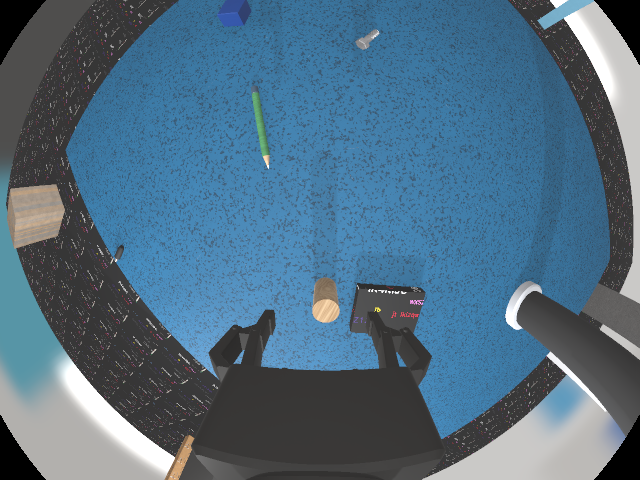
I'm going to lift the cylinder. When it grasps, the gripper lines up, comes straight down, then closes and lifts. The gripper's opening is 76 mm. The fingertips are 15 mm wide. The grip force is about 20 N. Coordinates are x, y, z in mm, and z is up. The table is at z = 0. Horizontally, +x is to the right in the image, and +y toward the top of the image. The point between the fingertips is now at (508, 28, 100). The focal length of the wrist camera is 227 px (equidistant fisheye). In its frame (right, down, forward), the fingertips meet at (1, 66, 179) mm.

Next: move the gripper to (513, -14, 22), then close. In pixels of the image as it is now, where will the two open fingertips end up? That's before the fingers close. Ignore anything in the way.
(293, 314) and (356, 315)

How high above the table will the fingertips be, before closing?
22 mm

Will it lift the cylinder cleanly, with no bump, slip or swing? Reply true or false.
false

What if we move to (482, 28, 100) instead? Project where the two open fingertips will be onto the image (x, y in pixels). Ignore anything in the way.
(245, 315) and (334, 320)

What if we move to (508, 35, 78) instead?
(279, 299) and (362, 301)

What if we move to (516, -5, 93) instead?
(288, 344) and (370, 345)
